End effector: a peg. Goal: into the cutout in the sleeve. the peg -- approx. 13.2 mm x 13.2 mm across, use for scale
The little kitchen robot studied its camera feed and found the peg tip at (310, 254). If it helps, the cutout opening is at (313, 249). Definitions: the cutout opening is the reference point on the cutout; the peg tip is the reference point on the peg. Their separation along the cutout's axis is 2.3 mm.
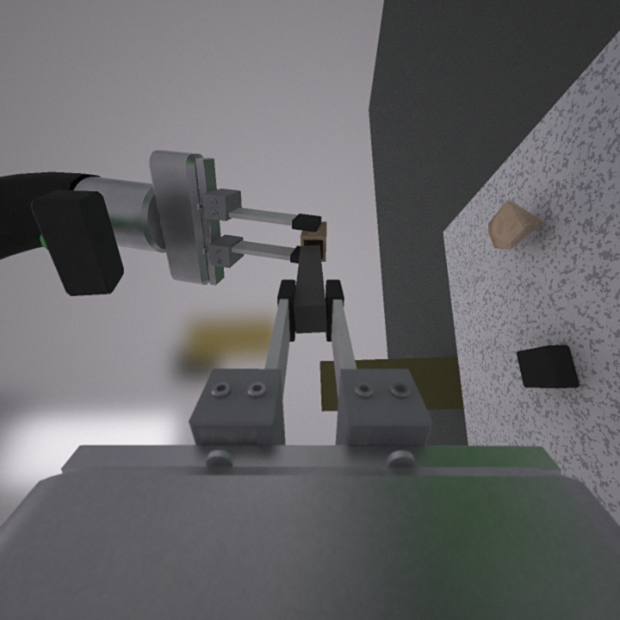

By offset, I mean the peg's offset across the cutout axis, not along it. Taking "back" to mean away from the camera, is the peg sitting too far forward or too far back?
too far back
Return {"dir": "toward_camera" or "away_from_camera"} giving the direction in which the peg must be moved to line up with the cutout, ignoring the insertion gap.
{"dir": "toward_camera"}
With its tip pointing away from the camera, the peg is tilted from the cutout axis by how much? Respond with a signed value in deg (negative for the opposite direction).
+2
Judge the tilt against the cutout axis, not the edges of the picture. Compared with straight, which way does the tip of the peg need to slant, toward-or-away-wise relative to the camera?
Toward the camera
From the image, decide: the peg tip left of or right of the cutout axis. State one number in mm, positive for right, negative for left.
-1.2
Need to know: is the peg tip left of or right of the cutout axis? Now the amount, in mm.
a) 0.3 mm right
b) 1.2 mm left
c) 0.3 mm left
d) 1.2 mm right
b
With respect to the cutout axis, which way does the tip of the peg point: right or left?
Left
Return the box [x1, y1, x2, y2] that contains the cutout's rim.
[303, 239, 323, 259]
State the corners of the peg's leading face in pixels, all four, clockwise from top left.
(300, 246), (319, 244), (320, 263), (301, 264)
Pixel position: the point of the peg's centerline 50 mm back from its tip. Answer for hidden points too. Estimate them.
(310, 283)
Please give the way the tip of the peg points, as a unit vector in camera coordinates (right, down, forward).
[0.00, -0.48, 0.88]
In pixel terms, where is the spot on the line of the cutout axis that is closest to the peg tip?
(313, 250)
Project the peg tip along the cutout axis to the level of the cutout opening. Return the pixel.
(310, 253)
